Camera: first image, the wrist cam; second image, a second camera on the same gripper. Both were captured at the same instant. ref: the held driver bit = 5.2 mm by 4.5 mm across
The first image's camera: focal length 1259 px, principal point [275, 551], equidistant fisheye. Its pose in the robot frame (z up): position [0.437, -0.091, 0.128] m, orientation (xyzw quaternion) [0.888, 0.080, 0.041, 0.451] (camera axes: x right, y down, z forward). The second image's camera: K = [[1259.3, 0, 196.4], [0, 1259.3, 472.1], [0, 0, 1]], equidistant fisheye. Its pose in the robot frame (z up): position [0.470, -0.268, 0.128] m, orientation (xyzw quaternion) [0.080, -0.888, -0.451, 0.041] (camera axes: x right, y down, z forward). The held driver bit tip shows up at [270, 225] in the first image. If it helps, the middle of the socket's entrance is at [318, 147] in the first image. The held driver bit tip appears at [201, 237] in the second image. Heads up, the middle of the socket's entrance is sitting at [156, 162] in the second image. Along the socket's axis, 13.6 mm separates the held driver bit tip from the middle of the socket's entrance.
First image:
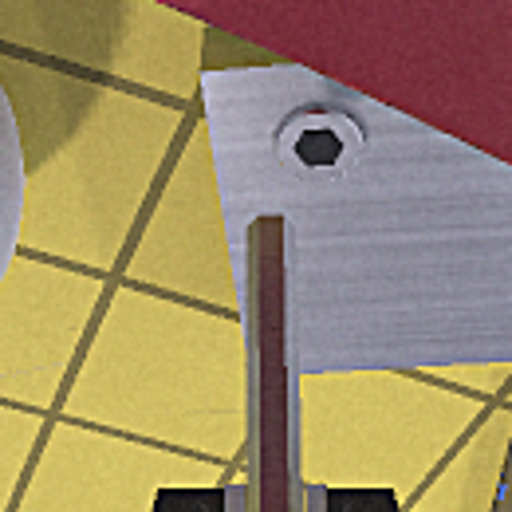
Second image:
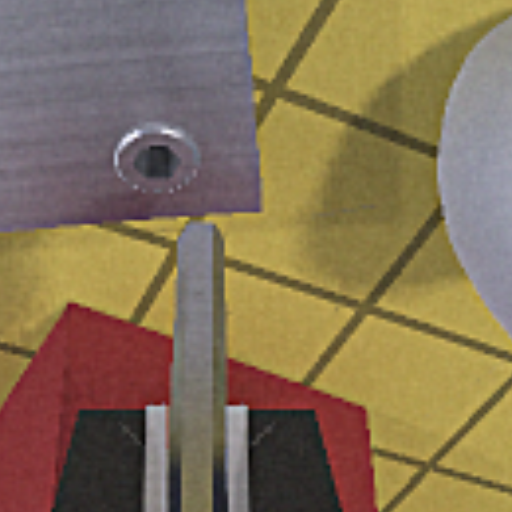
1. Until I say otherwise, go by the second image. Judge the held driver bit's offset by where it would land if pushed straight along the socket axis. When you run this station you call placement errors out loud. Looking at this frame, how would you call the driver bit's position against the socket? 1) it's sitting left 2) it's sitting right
2
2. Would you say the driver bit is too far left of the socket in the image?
No
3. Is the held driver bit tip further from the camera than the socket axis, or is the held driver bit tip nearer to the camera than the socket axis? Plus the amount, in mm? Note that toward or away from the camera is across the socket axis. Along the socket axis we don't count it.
nearer, 0.5 mm
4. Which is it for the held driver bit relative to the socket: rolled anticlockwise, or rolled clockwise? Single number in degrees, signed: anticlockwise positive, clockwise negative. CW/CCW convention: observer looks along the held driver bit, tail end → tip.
-6
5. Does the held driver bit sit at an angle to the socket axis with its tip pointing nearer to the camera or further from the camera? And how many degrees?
further, 12 degrees
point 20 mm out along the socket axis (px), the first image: [323, 263]
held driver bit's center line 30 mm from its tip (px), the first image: [274, 480]
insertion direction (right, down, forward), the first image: [0.00, -0.81, 0.59]
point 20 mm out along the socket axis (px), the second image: [152, 281]
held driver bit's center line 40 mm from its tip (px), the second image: [197, 479]
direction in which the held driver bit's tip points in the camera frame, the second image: [0.01, -0.67, 0.74]
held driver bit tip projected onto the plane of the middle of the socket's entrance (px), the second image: [201, 160]
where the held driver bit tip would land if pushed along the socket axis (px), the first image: [271, 150]
